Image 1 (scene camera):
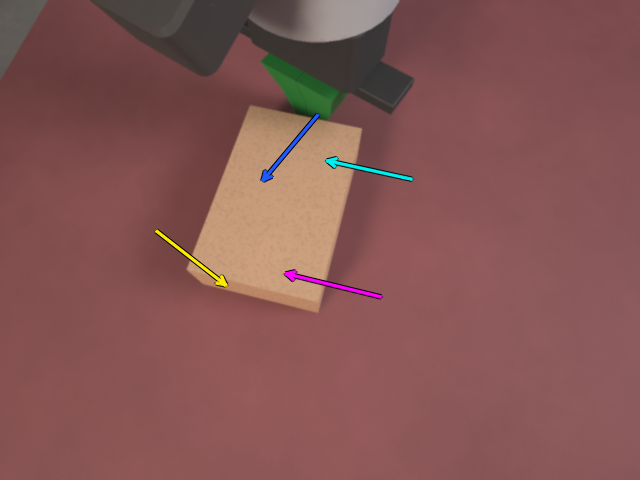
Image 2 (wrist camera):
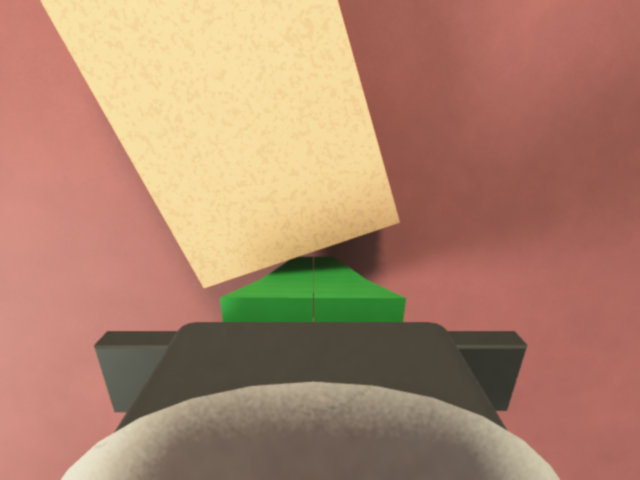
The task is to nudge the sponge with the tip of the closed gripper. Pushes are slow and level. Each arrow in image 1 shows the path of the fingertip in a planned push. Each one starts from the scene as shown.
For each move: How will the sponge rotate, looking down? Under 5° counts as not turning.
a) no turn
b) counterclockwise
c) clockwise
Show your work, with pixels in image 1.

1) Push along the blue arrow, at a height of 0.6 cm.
Center of mass: (283, 205)
Path: (317, 115) to (263, 180)
Looking along the push, its line passes 2.1 cm right of the center of mass.
Pushing on the right turns it counterclockwise.
Answer: b

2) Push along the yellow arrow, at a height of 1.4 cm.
Center of mass: (283, 205)
Path: (156, 231) to (225, 284)
Looking along the push, its line passes 4.9 cm right of the center of mass.
Pushing on the right turns it counterclockwise.
Answer: b
